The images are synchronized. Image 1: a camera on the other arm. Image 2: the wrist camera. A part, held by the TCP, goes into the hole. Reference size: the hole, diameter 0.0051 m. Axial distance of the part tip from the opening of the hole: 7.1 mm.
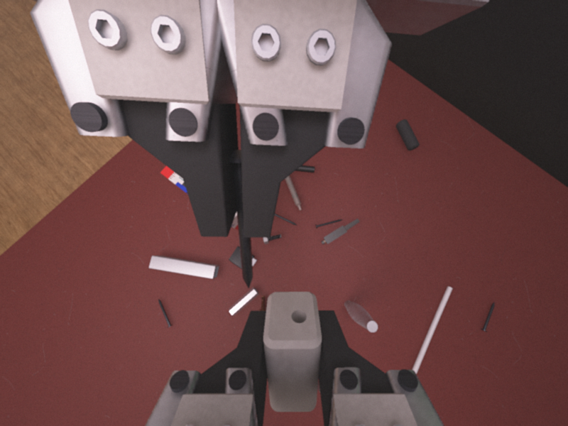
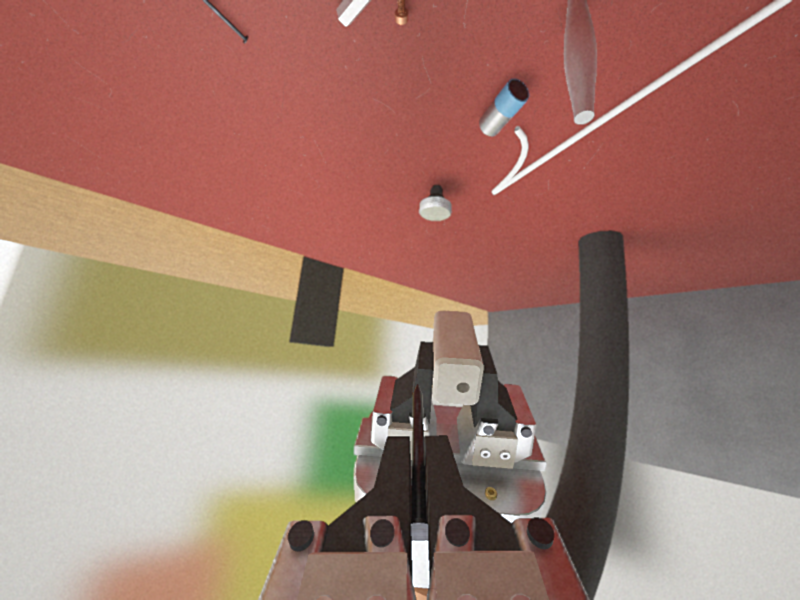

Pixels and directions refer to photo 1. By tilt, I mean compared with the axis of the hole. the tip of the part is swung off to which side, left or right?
left

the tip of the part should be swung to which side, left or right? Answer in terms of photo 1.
right

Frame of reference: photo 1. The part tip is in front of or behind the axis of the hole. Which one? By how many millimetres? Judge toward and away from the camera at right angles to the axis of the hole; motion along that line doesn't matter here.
8.1 mm behind

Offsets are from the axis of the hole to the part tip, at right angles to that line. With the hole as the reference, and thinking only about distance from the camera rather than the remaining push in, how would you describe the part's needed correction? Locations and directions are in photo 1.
Closer to the camera

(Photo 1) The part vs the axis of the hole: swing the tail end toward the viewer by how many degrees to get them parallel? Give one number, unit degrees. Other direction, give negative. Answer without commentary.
-4

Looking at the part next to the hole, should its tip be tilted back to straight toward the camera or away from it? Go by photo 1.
Its tip should be tilted back toward the camera.

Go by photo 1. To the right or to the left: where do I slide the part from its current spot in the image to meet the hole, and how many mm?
To the right, 16.5 mm

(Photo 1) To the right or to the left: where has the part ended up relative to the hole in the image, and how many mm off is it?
To the left, 16.5 mm
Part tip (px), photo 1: (248, 287)
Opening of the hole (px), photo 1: (299, 316)
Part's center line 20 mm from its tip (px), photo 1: (245, 241)
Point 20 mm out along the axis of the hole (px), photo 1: (299, 270)
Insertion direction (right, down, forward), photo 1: [0.01, 0.89, 0.45]
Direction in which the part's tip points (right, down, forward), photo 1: [-0.04, 0.87, 0.50]
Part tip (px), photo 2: (417, 384)
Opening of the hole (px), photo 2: (463, 387)
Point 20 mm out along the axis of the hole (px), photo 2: (468, 429)
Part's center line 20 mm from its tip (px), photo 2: (418, 431)
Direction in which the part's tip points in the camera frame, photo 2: [0.02, -0.46, 0.89]
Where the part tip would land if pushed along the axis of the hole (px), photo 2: (418, 371)
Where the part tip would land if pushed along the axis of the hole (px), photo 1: (250, 302)
